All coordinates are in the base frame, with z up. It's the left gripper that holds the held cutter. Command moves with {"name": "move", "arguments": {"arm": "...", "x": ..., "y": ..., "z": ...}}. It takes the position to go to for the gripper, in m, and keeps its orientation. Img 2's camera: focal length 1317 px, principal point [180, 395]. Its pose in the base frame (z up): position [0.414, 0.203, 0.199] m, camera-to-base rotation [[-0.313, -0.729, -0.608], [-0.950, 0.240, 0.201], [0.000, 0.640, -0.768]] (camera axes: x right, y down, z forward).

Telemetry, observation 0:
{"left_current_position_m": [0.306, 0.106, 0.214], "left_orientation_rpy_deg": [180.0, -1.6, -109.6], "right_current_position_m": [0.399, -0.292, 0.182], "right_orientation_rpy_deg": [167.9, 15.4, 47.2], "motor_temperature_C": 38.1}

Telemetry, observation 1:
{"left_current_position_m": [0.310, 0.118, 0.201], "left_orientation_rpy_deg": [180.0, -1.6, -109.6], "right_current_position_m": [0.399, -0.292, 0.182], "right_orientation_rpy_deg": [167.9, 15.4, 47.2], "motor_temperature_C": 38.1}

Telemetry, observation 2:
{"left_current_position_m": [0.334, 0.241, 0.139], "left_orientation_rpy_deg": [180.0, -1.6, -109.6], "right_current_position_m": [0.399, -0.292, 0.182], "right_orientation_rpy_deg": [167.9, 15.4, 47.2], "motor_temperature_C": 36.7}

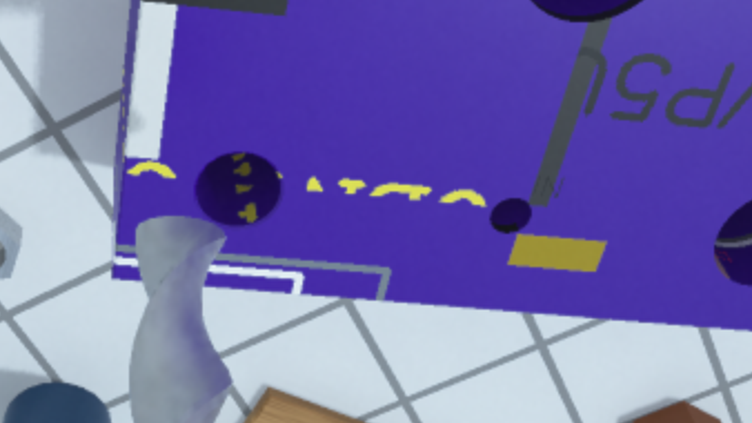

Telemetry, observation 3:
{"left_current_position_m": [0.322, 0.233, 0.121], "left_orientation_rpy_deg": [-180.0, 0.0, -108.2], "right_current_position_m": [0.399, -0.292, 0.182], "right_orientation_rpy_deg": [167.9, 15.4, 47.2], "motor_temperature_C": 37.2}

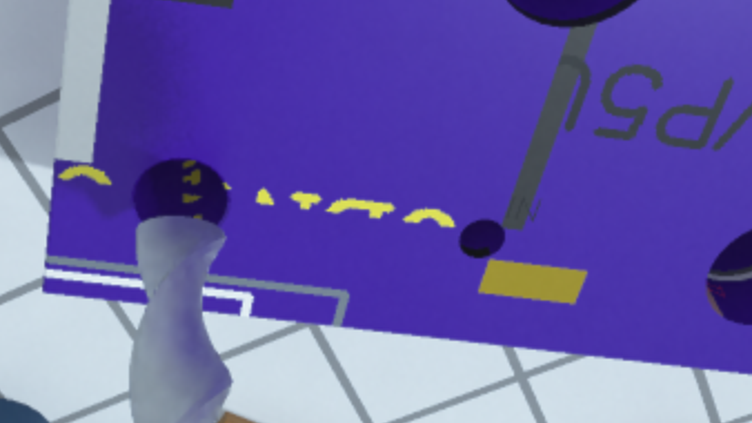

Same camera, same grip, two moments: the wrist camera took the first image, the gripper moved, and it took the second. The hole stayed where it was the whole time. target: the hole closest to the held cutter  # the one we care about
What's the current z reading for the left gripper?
0.121 m
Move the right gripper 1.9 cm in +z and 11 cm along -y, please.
{"name": "move", "arguments": {"arm": "right", "x": 0.399, "y": -0.402, "z": 0.201}}
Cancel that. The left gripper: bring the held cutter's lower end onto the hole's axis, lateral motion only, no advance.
{"name": "move", "arguments": {"arm": "left", "x": 0.322, "y": 0.233, "z": 0.121}}
